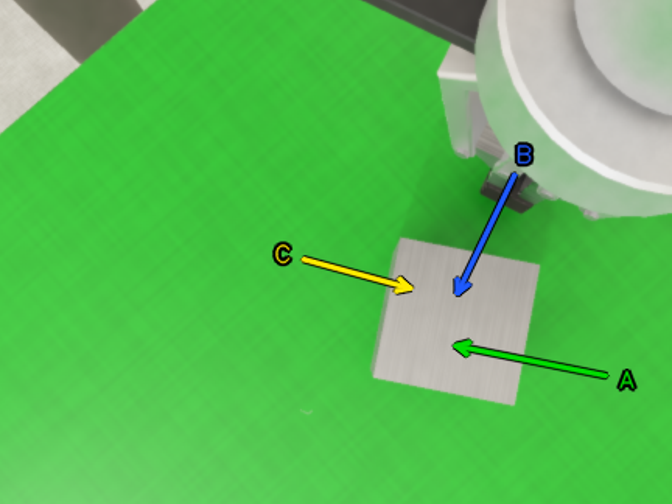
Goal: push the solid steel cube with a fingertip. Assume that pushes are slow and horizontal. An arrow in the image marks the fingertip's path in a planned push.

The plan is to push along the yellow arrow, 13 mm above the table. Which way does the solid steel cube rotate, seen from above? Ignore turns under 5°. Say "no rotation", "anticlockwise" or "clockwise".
clockwise
